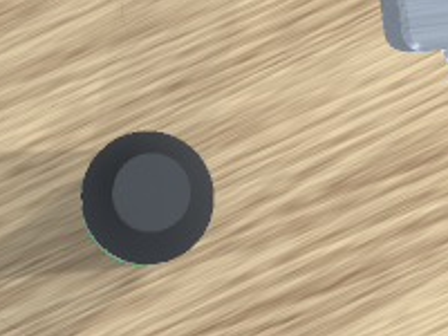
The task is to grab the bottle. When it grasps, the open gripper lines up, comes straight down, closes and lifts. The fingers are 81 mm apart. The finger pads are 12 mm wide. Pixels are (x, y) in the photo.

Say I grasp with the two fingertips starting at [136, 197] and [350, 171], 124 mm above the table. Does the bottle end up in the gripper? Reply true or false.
false
